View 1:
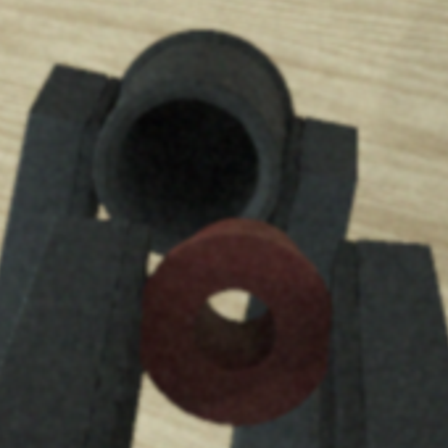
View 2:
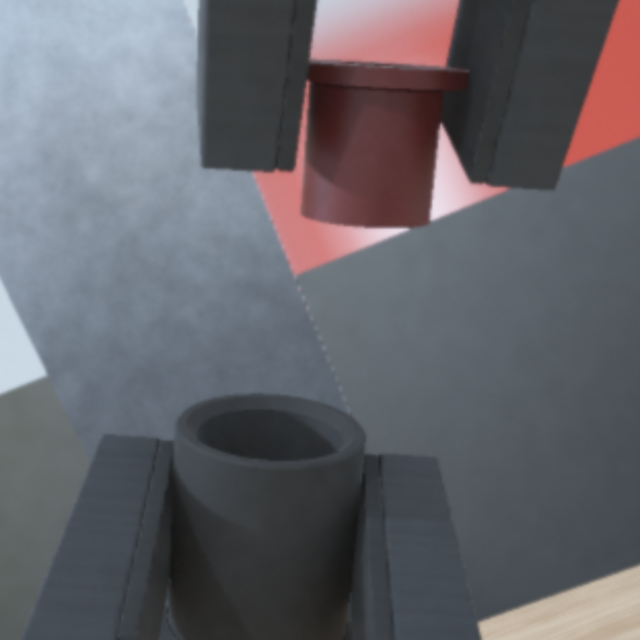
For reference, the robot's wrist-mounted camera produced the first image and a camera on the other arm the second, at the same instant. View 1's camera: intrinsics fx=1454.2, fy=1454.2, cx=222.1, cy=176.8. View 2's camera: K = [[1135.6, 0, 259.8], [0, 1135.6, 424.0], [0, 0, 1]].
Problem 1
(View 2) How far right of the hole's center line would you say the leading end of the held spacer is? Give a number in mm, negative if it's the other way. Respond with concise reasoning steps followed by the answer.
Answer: Leading end at (365, 217), hole at (270, 426)
Gap along the axis ≈ 28.7 mm
Pushed straight in, it lands at (343, 442)
Its miss has a component of 73.7 px right
Scale that way ≈ 7.8 px/mm
Offset = 73.7 / 7.8 = 9.4 mm
Answer: 9.4
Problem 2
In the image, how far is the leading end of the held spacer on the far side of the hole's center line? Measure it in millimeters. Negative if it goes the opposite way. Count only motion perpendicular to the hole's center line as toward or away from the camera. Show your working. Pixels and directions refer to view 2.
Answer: View 2: leading end at (365, 217), hole at (270, 426)
View 1: leading end at (241, 283), hole at (187, 171)
Let g be the gap along the axis, d the offset away from view 2's camera, and s the offset to the right in view 2
s ≈ 9.4 mm
In view 2 it looks 25.2 mm out along the axis: 0.93 g + 0.38 d - 0.01 s = 25.2
In view 1 it looks 10.3 mm out along the axis: 0.27 g - 0.96 d - 0.06 s = 10.3
Solving: g = 28.5 mm, d = -3.3 mm
Answer: -3.3
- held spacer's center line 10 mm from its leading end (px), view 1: (237, 310)
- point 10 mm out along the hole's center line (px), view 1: (180, 192)
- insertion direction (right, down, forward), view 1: [0.05, -0.26, 0.96]
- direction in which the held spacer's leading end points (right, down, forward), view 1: [0.05, -0.21, 0.98]
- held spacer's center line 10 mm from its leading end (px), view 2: (372, 129)
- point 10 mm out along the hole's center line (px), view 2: (275, 353)
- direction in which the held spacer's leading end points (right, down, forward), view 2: [-0.05, 0.94, 0.33]
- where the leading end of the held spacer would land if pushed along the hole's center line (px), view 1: (250, 212)
